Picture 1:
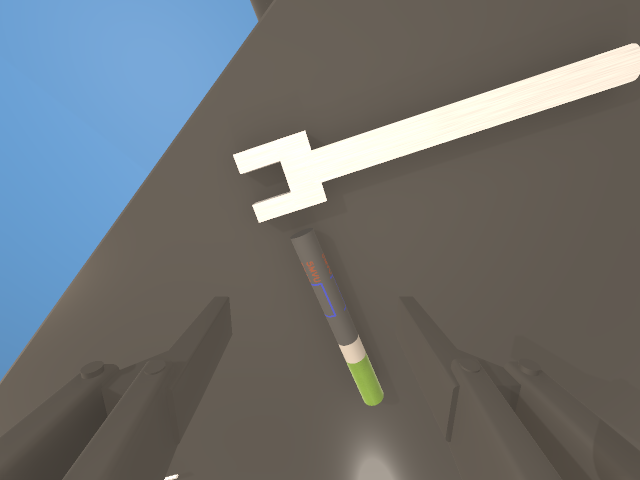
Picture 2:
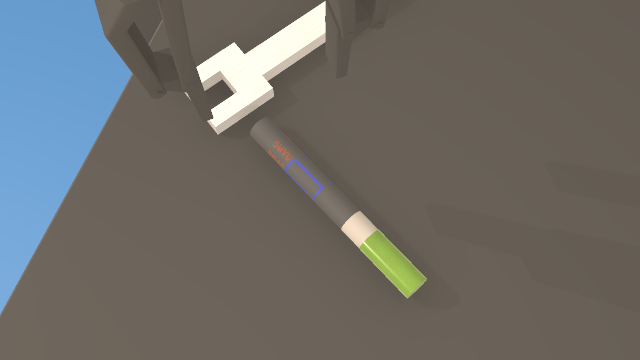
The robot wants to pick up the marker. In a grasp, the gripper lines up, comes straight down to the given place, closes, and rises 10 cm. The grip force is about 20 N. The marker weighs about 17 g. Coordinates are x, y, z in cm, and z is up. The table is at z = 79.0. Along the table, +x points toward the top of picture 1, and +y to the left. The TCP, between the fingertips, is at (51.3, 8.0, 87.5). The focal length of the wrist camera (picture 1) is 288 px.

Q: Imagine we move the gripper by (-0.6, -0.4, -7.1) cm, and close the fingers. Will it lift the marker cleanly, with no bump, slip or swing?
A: No.
